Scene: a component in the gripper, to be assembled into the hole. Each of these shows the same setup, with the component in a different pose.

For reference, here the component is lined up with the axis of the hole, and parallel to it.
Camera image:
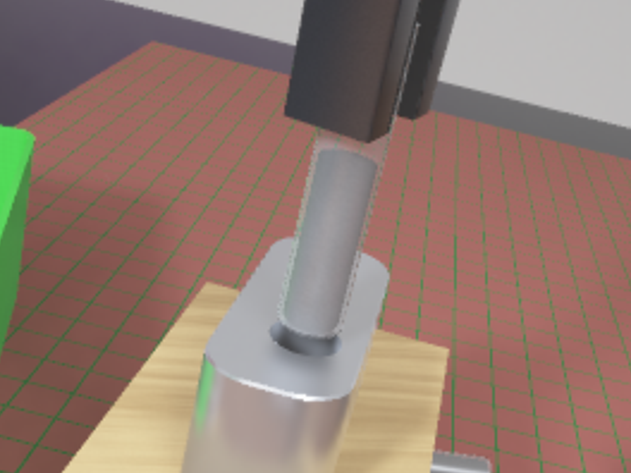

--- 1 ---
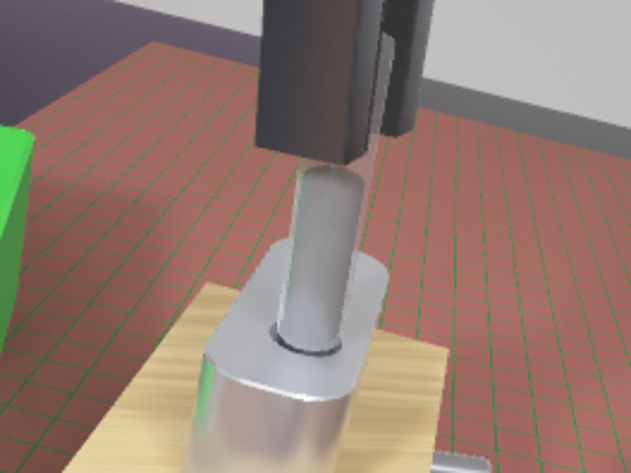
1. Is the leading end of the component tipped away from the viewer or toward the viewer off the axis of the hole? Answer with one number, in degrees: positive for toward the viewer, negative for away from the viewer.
-9
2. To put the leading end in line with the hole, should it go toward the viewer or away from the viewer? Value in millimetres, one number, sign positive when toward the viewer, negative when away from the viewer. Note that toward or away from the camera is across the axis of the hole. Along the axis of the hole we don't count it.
-0.4

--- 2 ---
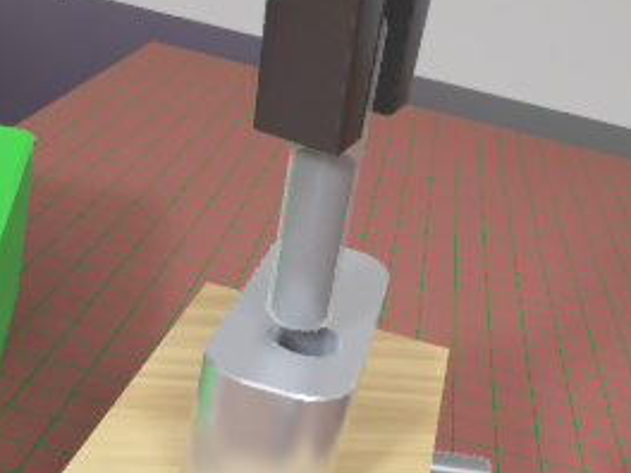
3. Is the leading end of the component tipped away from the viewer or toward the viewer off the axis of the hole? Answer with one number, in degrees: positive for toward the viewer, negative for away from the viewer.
-7
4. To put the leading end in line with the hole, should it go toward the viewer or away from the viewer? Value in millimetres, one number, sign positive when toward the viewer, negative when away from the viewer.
3.6
